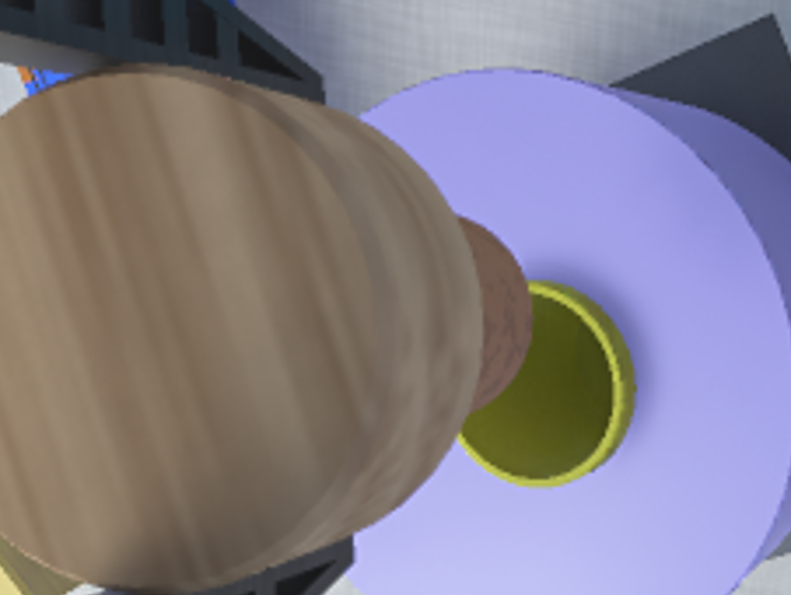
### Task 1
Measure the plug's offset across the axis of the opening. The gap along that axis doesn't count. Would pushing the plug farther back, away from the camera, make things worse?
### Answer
No

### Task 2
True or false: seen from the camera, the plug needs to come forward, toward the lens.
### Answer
False

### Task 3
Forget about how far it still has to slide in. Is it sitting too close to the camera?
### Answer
Yes

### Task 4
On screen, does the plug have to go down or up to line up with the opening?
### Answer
Down

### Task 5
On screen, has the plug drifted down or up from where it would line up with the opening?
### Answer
Up

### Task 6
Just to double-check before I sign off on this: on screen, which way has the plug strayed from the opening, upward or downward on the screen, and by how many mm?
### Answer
Upward, 13.0 mm

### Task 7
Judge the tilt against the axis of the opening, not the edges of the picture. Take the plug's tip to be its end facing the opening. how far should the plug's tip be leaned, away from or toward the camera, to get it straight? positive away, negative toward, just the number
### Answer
-8°

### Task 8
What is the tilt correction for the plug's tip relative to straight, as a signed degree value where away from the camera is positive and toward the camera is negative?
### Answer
-8°

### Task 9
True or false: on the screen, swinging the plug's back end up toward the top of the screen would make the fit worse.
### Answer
True
